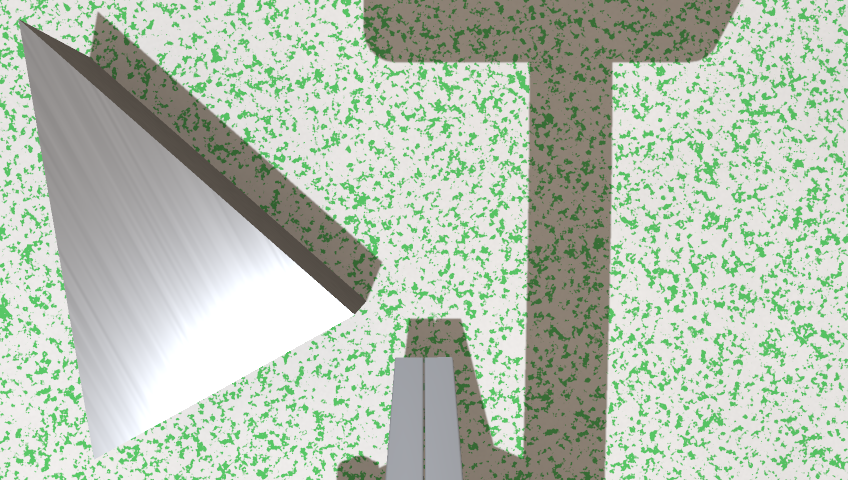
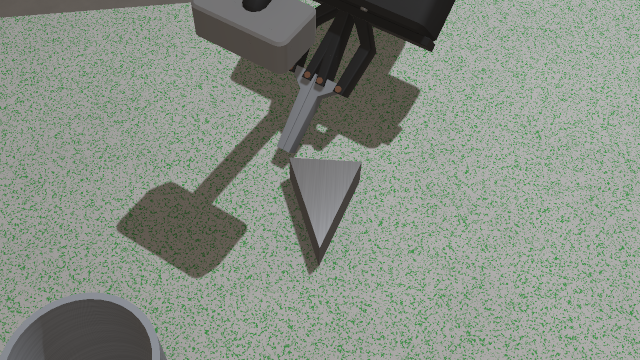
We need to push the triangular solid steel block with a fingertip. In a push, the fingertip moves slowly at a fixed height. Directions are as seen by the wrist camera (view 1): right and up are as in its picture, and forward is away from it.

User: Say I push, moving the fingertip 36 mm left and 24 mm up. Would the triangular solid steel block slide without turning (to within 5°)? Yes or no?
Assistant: No
